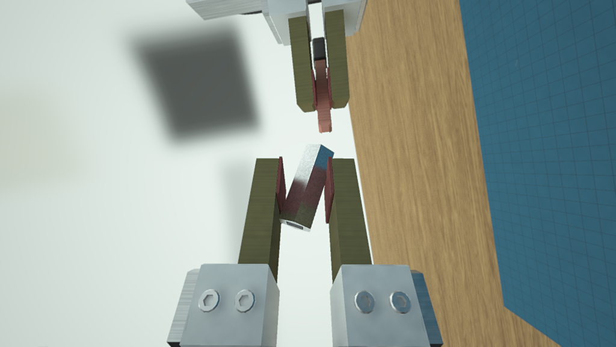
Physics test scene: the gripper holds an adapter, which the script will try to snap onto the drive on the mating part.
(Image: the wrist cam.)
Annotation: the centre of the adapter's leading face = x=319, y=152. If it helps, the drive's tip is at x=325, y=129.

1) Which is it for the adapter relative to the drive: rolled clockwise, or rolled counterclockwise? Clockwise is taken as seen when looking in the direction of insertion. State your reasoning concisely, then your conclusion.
Across its leading end, its midline runs from x=306, y=148 to x=333, y=156
Matched to the drive, that would run from x=306, y=149 to x=333, y=154
So it's rolled about 11° clockwise
Final answer: clockwise
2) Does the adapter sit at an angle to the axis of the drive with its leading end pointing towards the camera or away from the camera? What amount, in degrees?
towards, 10 degrees
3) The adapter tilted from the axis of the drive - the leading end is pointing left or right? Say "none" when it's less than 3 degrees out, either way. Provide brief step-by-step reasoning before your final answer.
Leading end at x=319, y=152
30 mm back along its center line: x=297, y=216
If it were straight, that would be at x=323, y=215
The difference has a component of 26.5 px left
At about 2.65 px/mm, that's 26.5 / 2.65 = 10.0 mm
Its back end leans asin(10.0 / 30) = 19° that way, so its leading end points right
Final answer: right
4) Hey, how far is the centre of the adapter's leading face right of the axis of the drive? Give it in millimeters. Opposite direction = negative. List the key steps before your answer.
Leading end at x=319, y=152, drive at x=325, y=129
Gap along the axis ≈ 13.8 mm
Pushed straight on, it lands at x=318, y=129
Its miss has a component of 6.6 px left
Scale that way ≈ 2.12 px/mm
Offset = 6.6 / 2.12 = 3.1 mm
Final answer: -3.1
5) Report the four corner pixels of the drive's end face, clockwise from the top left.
x=319, y=126, x=330, y=124, x=331, y=132, x=320, y=134
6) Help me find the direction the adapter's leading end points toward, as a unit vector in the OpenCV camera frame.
[0.31, -0.87, 0.38]
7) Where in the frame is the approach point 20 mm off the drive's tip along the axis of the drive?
x=327, y=162
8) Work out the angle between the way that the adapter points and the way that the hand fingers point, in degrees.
23 degrees
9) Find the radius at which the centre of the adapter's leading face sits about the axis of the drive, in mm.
3.1 mm
